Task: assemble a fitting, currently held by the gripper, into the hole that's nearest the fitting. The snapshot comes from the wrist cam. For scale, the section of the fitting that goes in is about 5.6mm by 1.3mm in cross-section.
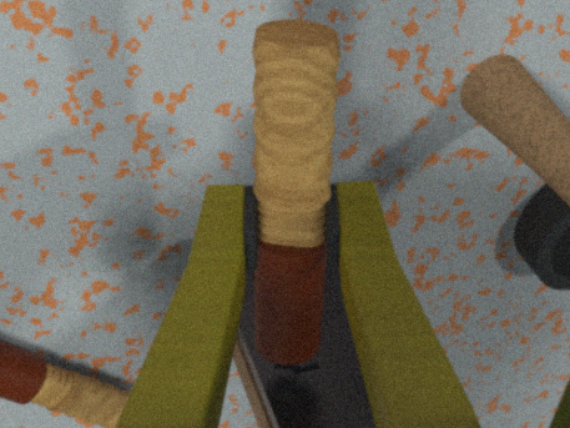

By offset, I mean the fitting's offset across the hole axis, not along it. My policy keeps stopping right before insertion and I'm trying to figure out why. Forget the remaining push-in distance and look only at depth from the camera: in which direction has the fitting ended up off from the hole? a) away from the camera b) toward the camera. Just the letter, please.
b
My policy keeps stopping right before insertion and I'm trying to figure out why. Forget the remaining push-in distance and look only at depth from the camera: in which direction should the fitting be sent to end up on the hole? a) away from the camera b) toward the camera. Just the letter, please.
a
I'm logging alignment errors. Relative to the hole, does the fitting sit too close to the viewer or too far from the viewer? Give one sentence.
It sits too close to the viewer.
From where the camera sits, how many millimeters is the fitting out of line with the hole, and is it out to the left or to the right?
5 mm, to the left
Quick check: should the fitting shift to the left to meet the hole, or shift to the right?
It should shift to the right.
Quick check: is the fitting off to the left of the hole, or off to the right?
It's off to the left.
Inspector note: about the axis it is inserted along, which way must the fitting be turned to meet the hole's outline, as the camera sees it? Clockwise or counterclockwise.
counterclockwise
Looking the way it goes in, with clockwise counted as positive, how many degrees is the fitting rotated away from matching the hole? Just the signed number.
+27
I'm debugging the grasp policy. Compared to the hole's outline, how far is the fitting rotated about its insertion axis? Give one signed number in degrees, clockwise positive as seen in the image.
27°
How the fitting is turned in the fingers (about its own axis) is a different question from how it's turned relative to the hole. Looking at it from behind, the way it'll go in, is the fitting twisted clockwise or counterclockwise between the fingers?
clockwise
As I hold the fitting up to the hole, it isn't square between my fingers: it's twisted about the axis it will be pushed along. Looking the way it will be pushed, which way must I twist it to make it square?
Counterclockwise
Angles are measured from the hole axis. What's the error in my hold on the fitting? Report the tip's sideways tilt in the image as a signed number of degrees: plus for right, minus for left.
-2°
